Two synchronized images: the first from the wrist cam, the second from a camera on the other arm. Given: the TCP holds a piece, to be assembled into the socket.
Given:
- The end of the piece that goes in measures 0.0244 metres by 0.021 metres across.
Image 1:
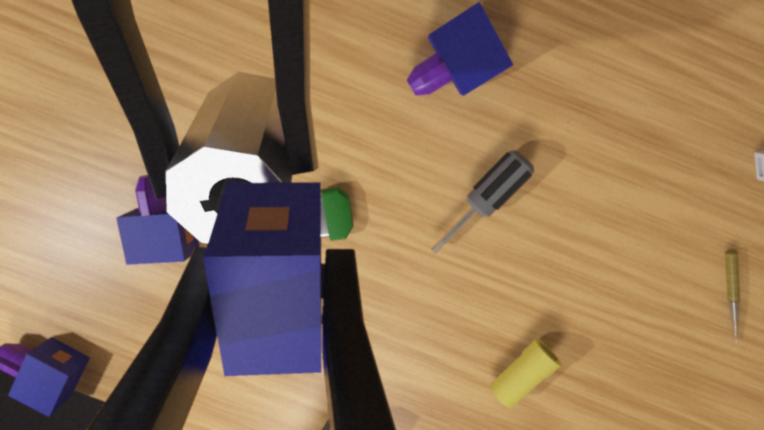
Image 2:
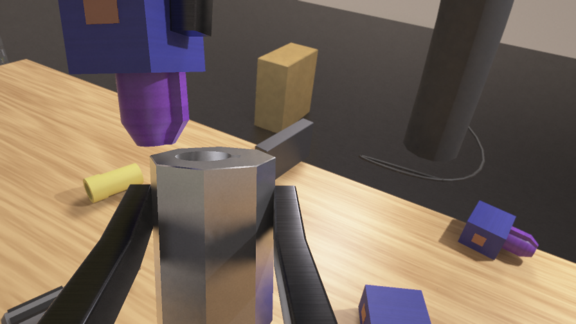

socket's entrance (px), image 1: (237, 200)
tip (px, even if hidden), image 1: (283, 197)
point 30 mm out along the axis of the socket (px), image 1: (221, 252)
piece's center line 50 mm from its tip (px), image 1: (272, 289)
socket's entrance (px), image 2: (203, 155)
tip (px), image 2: (153, 143)
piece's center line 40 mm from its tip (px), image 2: (142, 33)
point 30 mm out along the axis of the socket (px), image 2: (202, 76)
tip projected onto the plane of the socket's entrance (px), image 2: (154, 155)
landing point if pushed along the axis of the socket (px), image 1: (284, 190)
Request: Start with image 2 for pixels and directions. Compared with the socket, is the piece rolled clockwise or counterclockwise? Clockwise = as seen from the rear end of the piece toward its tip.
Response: clockwise
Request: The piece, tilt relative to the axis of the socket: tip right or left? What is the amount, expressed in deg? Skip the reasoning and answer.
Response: right, 3°
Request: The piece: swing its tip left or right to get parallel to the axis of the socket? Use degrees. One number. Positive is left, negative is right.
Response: 3
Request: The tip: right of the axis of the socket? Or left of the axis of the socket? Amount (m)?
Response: left, 0.018 m
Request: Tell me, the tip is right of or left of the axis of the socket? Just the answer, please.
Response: left
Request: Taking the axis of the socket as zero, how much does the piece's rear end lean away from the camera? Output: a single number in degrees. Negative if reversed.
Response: -2
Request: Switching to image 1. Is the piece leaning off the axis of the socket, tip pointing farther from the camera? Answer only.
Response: yes
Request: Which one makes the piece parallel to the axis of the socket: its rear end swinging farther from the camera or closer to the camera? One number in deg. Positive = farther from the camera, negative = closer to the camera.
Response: 3
